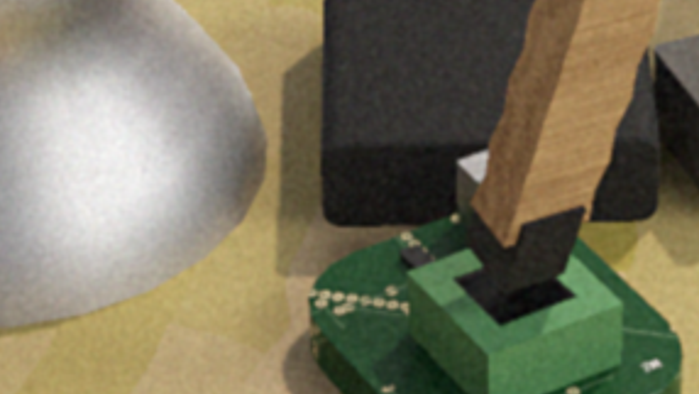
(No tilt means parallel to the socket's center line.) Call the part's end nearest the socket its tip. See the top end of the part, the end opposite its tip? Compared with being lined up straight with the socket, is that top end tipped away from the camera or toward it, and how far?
Toward the camera, 8 degrees.

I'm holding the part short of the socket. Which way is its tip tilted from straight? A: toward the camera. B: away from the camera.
B

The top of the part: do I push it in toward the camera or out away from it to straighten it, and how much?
Out away from the camera, 8 degrees

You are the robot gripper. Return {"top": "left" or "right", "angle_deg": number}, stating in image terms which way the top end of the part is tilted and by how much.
{"top": "right", "angle_deg": 13}

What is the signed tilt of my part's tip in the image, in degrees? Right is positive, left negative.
-13°

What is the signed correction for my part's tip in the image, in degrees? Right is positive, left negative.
13°
